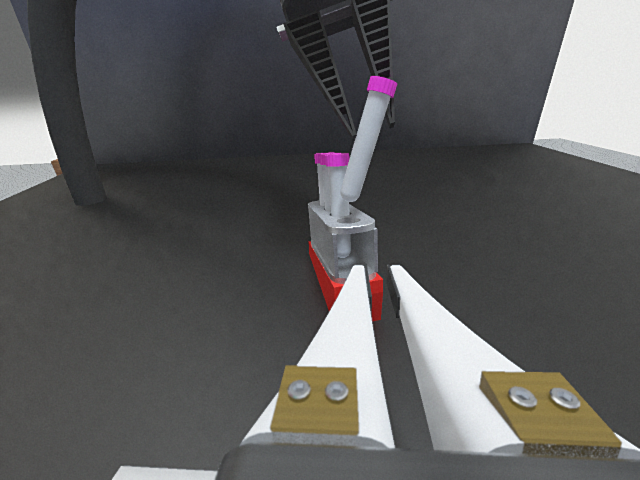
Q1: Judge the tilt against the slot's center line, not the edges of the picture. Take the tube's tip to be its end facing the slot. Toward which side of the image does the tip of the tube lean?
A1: Left

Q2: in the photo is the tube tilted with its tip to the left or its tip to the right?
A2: left

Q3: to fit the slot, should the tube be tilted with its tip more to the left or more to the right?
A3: right
